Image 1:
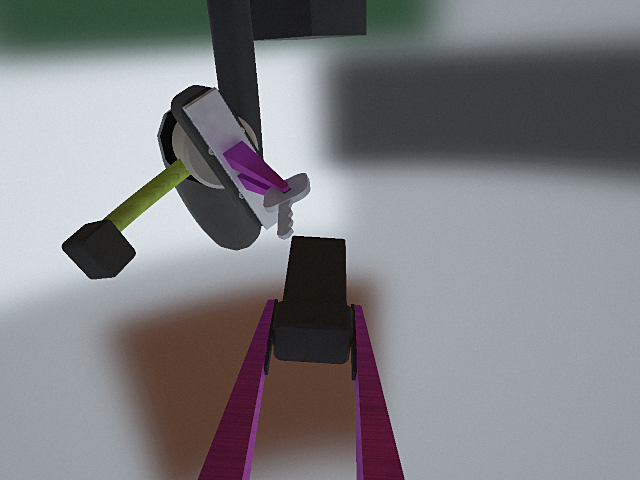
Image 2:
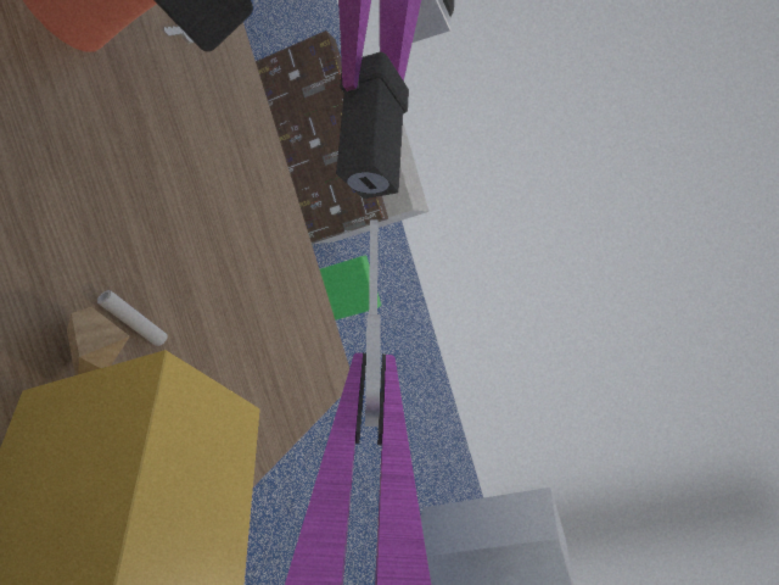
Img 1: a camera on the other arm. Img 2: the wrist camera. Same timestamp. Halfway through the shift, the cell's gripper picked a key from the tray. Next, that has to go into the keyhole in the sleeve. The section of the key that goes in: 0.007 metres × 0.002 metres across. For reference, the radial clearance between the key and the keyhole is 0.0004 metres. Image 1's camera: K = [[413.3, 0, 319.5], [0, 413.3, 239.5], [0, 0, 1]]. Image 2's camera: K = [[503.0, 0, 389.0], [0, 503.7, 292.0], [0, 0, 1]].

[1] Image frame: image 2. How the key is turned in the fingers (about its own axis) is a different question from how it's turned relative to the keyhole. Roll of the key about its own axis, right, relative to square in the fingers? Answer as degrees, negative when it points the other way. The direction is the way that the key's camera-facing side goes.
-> 0
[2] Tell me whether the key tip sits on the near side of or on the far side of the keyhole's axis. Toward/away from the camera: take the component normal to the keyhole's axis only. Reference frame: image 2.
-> near side
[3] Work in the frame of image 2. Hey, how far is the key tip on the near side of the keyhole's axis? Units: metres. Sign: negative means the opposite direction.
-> +0.0168
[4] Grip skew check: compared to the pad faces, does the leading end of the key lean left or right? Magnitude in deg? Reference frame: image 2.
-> 3° left
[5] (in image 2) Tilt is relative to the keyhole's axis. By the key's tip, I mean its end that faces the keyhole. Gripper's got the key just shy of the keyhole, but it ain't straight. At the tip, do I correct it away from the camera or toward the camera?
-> Toward
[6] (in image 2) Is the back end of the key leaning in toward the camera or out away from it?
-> toward
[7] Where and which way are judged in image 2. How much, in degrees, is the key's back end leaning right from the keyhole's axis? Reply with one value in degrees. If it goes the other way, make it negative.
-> +3
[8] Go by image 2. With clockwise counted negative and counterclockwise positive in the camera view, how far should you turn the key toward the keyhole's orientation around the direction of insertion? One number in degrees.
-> +28°
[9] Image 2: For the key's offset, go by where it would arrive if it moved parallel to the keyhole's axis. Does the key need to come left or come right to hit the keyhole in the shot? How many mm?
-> Left, 2.5 mm
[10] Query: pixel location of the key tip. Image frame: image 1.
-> (285, 237)
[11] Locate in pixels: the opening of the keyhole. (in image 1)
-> (317, 252)
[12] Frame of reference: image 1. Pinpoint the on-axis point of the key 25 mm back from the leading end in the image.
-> (286, 207)
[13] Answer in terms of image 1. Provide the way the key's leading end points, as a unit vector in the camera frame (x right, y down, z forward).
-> [0.06, 0.53, -0.84]
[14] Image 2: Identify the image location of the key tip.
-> (374, 222)
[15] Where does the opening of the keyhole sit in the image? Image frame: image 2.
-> (368, 183)
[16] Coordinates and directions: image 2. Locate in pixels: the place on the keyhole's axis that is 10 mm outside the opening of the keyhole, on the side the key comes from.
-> (366, 212)
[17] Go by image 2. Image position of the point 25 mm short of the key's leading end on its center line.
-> (373, 307)
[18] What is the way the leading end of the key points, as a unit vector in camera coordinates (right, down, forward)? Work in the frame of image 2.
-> [0.00, -0.91, 0.41]
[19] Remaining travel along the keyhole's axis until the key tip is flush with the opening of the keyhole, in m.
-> 0.0207 m
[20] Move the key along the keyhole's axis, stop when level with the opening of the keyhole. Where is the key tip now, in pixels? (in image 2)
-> (378, 154)
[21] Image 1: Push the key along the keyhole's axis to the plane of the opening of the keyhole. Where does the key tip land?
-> (279, 272)
